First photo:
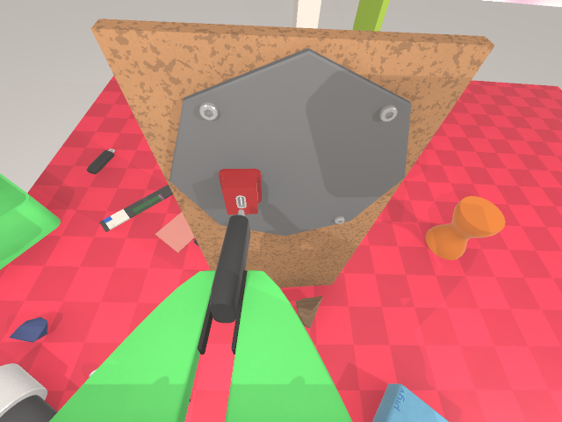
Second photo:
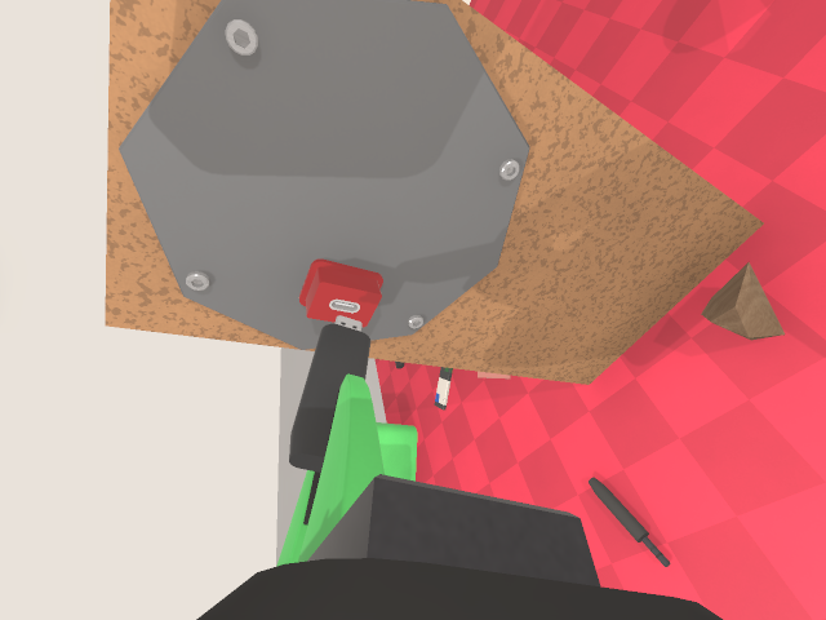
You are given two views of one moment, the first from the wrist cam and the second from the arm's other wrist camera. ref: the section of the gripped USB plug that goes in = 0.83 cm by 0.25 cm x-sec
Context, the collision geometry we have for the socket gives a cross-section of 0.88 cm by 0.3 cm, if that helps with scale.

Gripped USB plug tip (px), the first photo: [242, 215]
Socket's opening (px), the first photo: [241, 202]
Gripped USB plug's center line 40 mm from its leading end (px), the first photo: [226, 296]
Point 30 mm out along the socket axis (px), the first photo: [239, 262]
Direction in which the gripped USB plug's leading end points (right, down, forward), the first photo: [0.00, -0.66, 0.76]
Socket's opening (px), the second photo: [344, 306]
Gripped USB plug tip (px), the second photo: [349, 320]
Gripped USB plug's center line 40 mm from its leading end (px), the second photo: [323, 439]
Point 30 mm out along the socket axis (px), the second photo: [358, 379]
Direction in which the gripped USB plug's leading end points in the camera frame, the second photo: [0.00, -0.66, 0.76]
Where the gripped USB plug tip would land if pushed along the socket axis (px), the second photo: [346, 305]
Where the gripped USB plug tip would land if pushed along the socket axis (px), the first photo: [242, 202]
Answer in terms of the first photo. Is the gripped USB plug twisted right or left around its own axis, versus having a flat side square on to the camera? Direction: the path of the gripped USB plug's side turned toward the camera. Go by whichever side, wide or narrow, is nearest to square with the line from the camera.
Left
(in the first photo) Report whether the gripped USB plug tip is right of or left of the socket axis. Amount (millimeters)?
Right, 1 mm
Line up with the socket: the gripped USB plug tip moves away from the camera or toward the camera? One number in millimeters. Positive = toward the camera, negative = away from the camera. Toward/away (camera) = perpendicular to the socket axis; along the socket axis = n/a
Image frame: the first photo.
0
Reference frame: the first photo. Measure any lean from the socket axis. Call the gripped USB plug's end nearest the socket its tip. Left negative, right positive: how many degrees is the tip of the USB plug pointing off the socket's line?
6.7°
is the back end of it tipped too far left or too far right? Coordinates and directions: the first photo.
left
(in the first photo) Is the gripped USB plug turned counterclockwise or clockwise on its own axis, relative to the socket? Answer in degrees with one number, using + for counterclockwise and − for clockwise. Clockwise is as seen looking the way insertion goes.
+3.2
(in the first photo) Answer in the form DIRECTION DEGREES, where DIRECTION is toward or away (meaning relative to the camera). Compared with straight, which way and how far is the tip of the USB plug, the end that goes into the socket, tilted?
away 14.3
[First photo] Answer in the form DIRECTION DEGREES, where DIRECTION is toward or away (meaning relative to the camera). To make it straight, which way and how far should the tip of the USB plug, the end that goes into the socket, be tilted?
toward 14.3
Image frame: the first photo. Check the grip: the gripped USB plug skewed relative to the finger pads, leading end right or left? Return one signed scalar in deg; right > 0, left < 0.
0.0
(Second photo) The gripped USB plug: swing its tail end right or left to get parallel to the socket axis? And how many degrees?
Right, 15.6 degrees
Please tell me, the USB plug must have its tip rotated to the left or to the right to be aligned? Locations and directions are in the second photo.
To the left.
